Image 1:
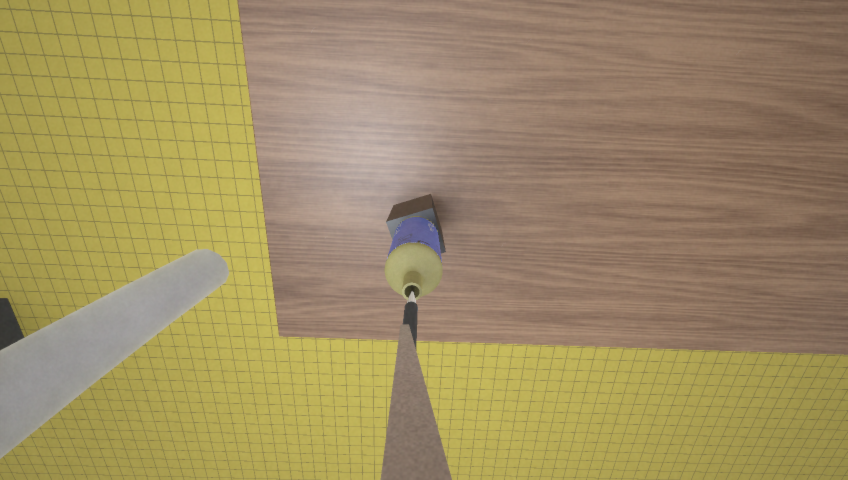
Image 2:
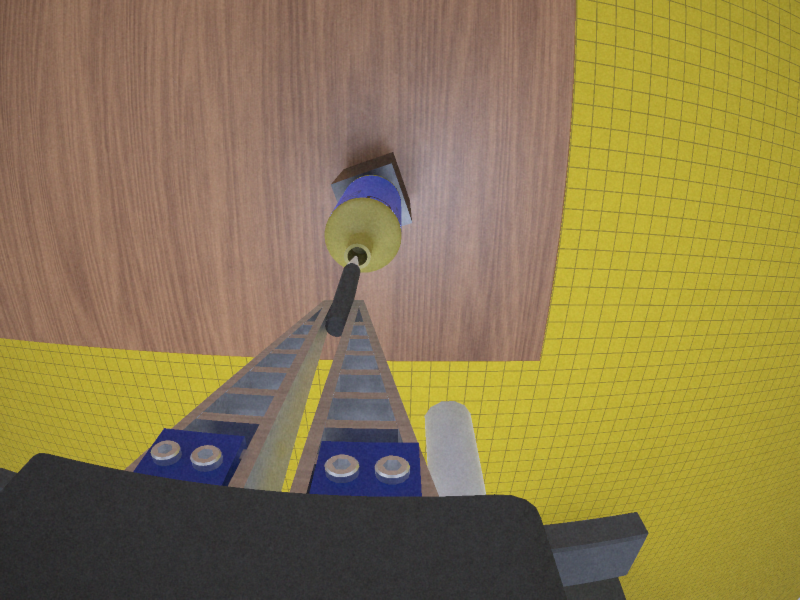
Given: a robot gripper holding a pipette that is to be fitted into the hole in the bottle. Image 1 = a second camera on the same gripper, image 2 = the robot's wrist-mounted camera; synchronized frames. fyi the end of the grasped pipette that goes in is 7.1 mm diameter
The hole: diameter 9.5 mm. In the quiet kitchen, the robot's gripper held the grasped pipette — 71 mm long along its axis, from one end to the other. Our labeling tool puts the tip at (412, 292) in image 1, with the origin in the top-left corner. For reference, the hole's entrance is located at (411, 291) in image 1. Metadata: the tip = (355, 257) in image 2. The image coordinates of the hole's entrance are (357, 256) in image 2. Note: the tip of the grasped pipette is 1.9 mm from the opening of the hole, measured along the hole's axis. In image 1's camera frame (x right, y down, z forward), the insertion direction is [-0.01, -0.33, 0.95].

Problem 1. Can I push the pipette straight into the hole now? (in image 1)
Yes. It's lined up and straight, so slide it straight in.
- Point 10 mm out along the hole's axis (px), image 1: (411, 299)
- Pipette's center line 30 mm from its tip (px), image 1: (410, 318)
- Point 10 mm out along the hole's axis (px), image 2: (355, 263)
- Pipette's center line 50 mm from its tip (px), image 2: (343, 301)
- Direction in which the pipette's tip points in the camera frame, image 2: [0.01, -0.41, 0.91]
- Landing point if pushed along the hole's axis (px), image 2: (356, 255)
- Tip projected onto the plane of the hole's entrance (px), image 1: (412, 291)
